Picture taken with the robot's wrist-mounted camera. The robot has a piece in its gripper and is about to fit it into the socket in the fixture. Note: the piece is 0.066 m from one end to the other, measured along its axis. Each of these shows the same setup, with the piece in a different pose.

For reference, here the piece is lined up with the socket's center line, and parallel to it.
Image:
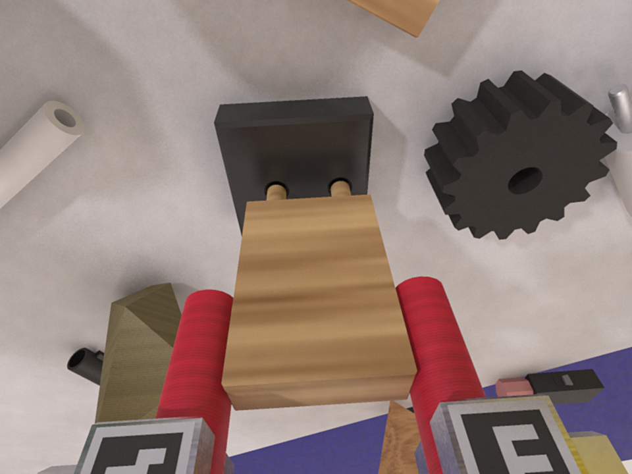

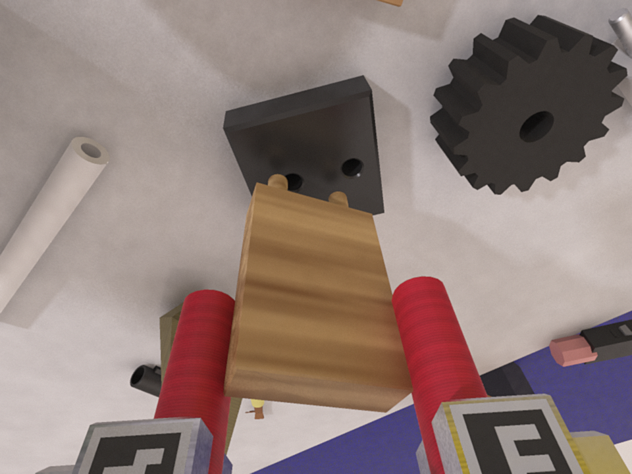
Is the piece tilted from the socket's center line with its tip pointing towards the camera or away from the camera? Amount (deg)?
0°

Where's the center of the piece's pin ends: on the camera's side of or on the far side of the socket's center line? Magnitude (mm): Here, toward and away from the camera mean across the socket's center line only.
0 mm

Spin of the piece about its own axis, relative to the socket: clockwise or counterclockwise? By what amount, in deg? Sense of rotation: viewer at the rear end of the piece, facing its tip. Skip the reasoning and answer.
clockwise, 33°

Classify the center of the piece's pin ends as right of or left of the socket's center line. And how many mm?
left, 5 mm

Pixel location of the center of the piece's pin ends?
(308, 189)

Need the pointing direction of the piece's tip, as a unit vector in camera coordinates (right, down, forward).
[-0.05, -0.70, 0.72]

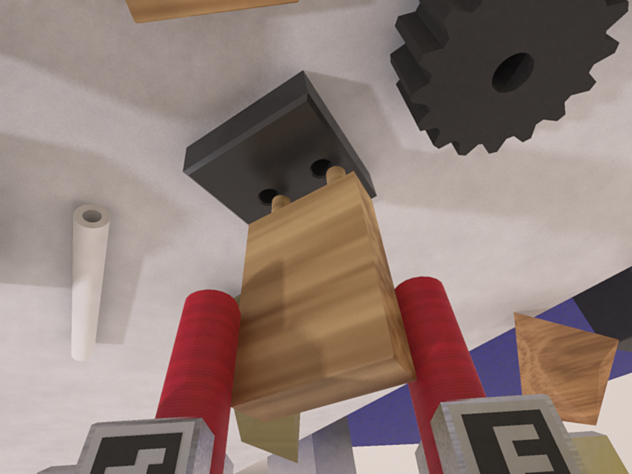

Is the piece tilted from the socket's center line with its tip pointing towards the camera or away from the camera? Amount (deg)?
away, 7°

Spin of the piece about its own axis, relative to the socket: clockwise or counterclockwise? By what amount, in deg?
clockwise, 1°

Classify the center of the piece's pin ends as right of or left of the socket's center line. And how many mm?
right, 4 mm

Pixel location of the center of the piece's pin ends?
(307, 187)

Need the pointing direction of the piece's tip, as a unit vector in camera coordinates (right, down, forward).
[-0.05, -0.71, 0.70]

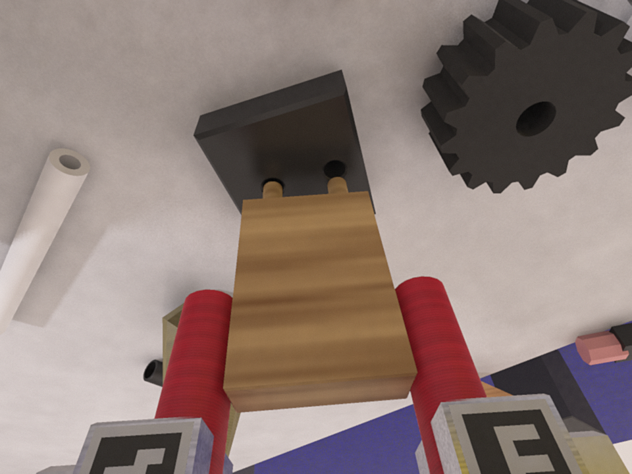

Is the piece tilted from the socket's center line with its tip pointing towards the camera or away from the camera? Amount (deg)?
0°

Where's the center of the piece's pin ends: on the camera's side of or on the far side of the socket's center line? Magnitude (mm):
far side, 2 mm

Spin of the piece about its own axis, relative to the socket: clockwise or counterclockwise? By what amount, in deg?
clockwise, 14°

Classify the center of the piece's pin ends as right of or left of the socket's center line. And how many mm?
0 mm

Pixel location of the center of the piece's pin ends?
(304, 185)

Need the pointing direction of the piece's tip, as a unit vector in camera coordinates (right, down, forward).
[-0.07, -0.72, 0.69]

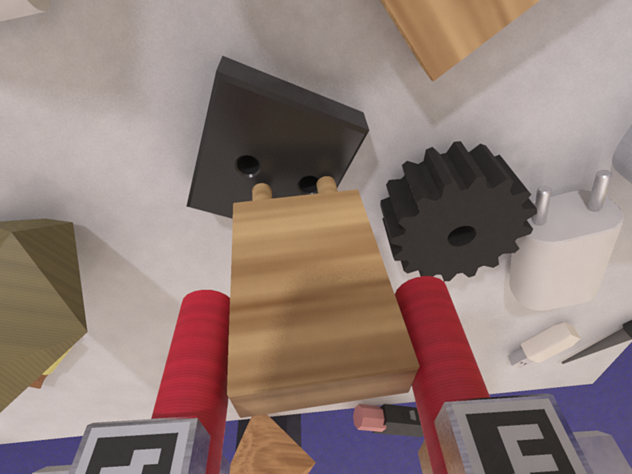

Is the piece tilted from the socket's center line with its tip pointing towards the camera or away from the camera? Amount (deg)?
towards, 2°

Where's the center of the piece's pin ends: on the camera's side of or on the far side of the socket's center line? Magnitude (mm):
far side, 3 mm

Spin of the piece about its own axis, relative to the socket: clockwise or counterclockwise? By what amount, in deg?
counterclockwise, 25°

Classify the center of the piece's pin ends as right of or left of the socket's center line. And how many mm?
right, 5 mm

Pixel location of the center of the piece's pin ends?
(293, 186)

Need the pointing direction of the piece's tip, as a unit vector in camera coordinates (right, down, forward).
[-0.13, -0.72, 0.68]

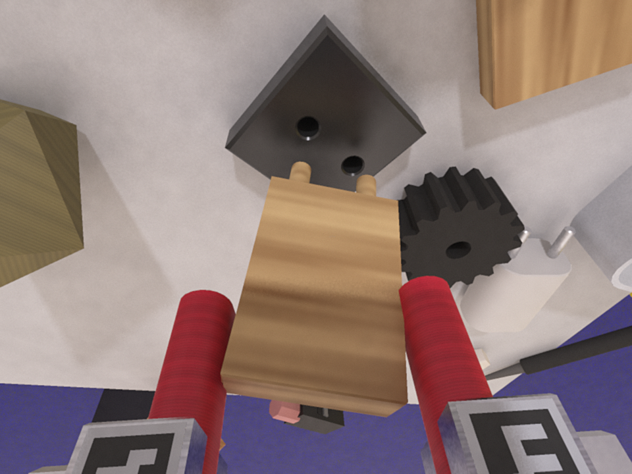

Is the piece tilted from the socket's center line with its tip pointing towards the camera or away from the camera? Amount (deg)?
towards, 6°

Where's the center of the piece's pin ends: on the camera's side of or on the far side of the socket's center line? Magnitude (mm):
far side, 3 mm

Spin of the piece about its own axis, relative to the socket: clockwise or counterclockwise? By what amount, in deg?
counterclockwise, 34°

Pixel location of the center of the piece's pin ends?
(334, 174)

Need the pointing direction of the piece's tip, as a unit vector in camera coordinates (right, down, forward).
[0.10, -0.79, 0.61]

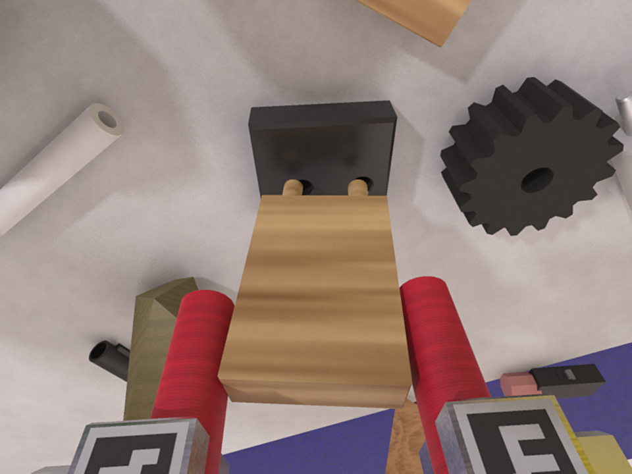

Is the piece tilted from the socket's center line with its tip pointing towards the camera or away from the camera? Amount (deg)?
towards, 1°

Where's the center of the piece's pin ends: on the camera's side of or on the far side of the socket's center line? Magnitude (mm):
camera's side, 6 mm

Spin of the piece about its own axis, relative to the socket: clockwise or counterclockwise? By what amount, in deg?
0°

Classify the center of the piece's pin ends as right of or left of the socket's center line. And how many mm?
left, 2 mm

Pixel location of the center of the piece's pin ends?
(325, 186)

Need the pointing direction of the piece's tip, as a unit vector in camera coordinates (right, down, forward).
[0.05, -0.72, 0.69]
